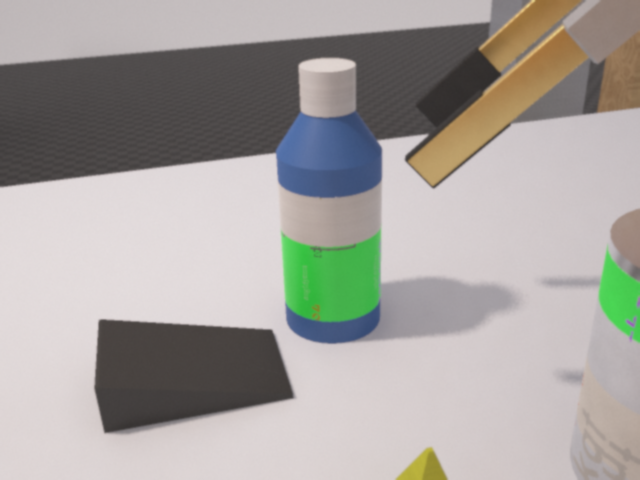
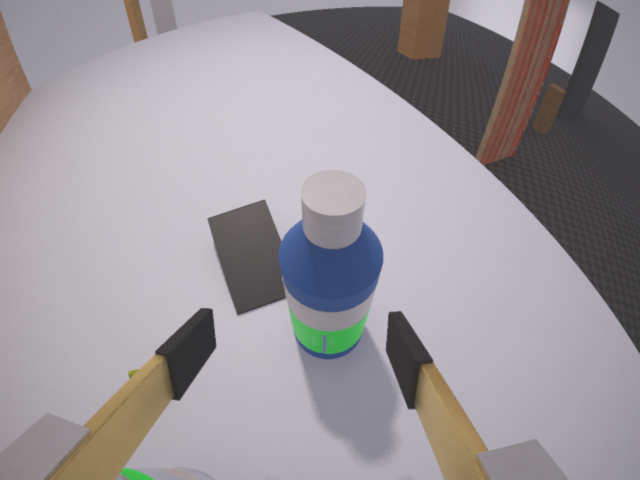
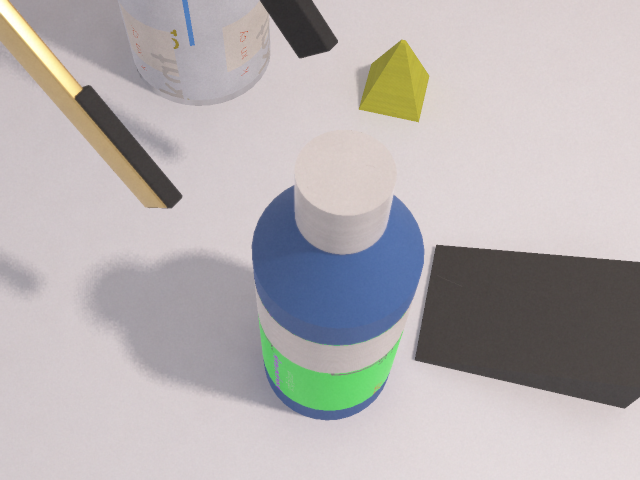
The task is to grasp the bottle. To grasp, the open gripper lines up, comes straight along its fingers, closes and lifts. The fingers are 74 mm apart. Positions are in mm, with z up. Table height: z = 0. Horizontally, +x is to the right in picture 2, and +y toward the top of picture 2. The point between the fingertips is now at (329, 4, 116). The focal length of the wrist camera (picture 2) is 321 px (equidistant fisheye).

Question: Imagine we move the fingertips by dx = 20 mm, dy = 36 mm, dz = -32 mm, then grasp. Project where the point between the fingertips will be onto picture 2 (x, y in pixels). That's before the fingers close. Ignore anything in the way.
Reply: (340, 291)

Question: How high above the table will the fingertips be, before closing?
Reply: 84 mm

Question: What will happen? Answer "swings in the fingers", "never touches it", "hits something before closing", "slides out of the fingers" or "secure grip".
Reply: secure grip

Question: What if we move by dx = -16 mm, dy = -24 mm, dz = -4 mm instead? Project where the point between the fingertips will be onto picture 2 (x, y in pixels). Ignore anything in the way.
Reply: (260, 389)

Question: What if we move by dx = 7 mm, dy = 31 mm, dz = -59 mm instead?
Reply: (317, 319)
